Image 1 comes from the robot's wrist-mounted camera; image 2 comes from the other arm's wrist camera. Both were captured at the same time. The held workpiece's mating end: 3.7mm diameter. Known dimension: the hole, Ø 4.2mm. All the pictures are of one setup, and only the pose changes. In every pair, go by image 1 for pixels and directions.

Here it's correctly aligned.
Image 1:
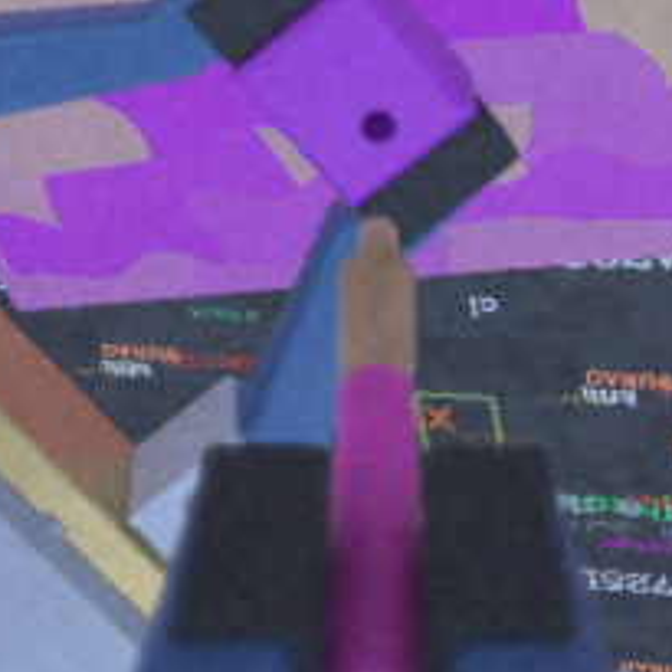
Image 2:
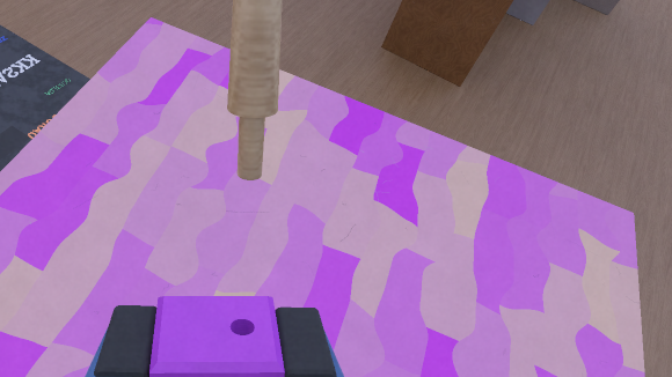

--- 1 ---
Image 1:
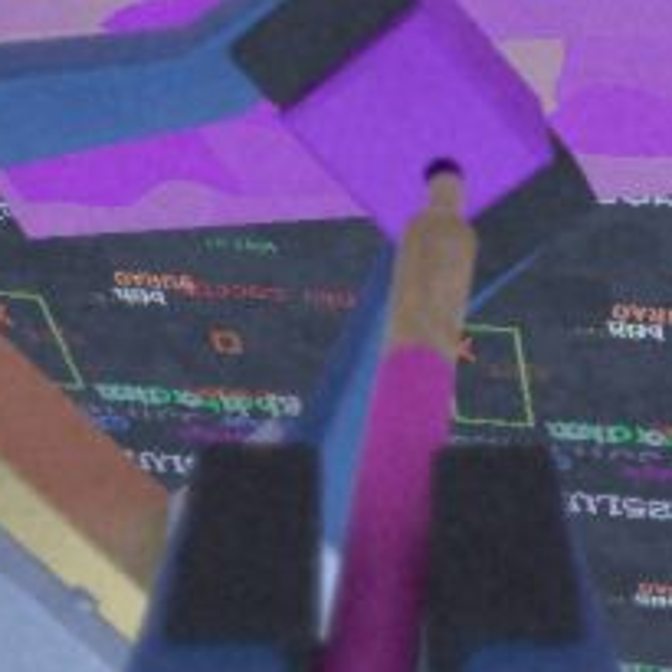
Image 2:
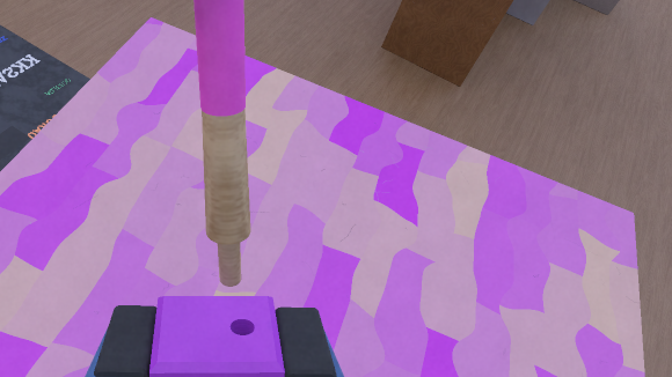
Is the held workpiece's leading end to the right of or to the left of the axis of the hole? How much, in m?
0.000 m

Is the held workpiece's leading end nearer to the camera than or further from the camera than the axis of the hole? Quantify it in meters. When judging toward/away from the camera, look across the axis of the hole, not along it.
0.003 m nearer

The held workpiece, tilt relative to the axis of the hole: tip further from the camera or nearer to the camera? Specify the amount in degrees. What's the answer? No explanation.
0°

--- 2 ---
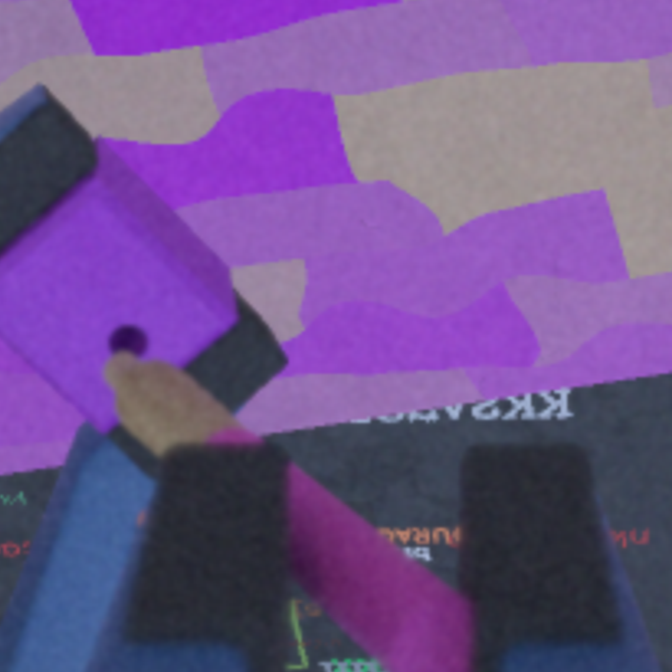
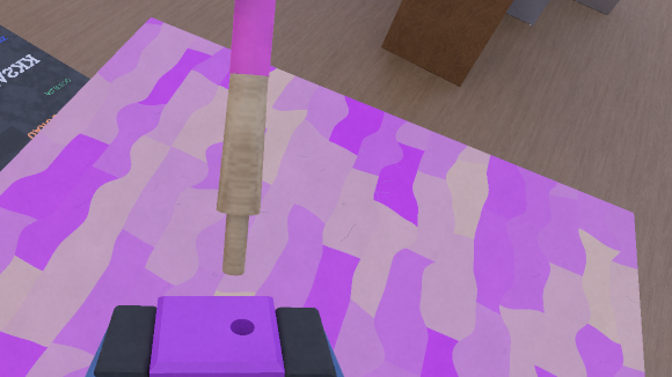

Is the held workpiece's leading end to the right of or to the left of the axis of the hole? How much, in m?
0.001 m left

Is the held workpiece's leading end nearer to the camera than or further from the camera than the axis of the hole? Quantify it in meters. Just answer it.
0.002 m nearer

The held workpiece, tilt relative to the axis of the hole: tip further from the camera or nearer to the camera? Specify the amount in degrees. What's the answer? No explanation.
10° further

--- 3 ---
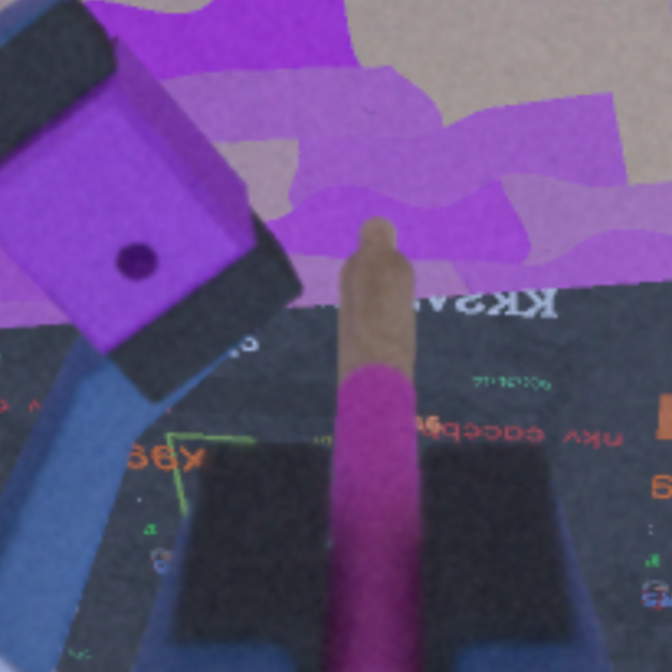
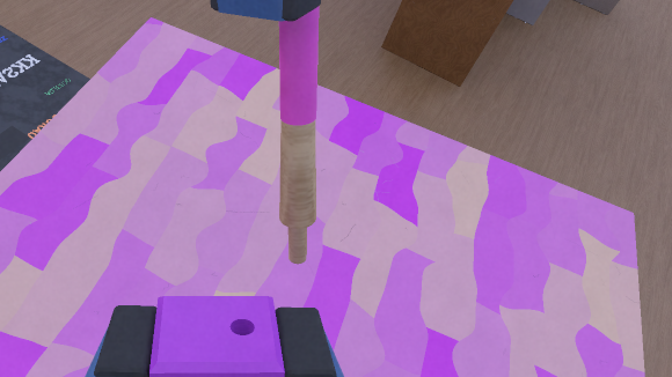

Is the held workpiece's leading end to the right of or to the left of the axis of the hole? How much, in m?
0.023 m right

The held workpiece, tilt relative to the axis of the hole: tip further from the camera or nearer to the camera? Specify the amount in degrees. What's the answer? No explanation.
2° further

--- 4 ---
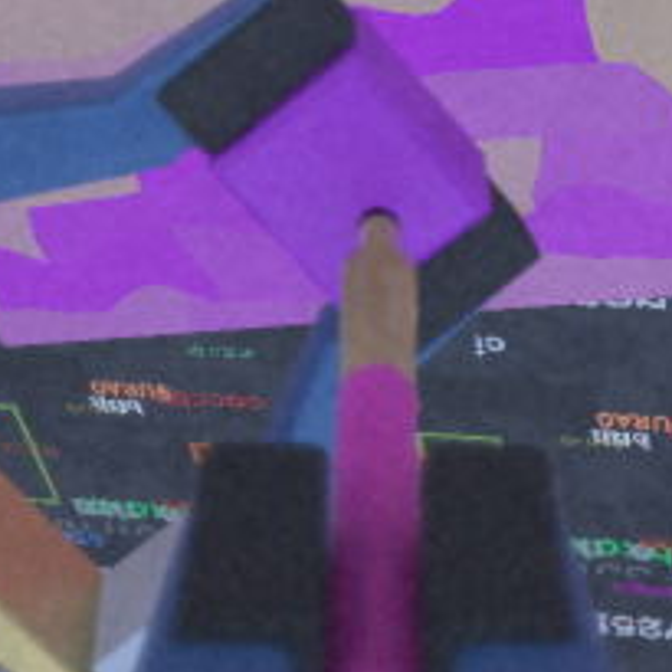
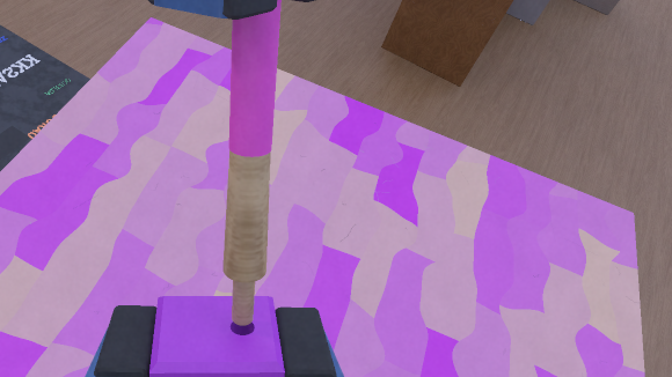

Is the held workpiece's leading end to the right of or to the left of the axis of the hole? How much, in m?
0.000 m

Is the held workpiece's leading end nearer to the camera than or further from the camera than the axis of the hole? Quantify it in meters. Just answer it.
0.000 m

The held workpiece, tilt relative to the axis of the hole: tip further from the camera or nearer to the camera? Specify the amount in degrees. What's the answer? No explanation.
0°
